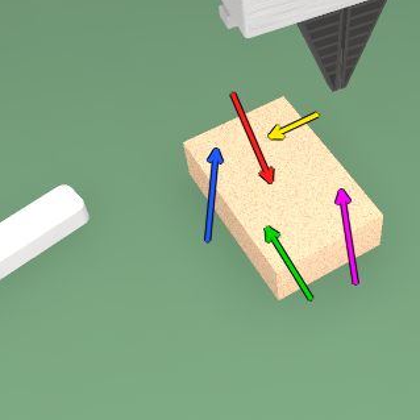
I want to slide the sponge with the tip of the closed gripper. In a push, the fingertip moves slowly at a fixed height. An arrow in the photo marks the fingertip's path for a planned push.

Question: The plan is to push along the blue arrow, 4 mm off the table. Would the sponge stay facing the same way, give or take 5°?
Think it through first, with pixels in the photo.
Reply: The push goes from [207, 240] to [216, 150].
In the photo, it goes mostly up.
The center of mass is at [281, 193]. Projected to the push's height, it's at [281, 204].
The push's line passes left of the center of mass.
Pushing up, left of the center of mass, turns it clockwise.
Answer: No.
